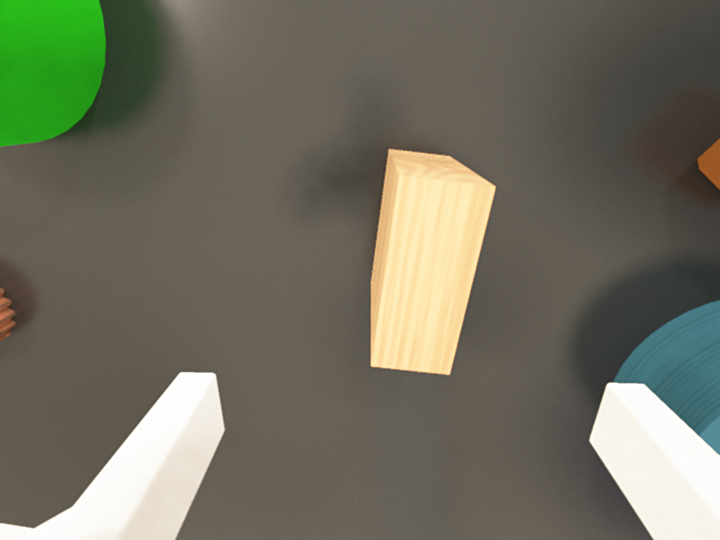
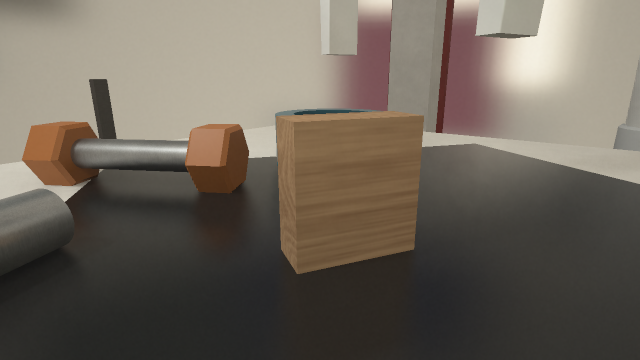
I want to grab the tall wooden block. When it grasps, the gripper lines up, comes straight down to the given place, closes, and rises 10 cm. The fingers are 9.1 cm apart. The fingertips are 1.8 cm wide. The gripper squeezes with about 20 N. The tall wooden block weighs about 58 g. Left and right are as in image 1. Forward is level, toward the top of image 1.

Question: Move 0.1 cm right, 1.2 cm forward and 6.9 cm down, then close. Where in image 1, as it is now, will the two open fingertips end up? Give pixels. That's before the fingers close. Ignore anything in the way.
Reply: [281, 256] and [513, 261]

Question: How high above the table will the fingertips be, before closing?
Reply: 2.3 cm

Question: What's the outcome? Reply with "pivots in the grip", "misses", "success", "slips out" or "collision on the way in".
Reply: success
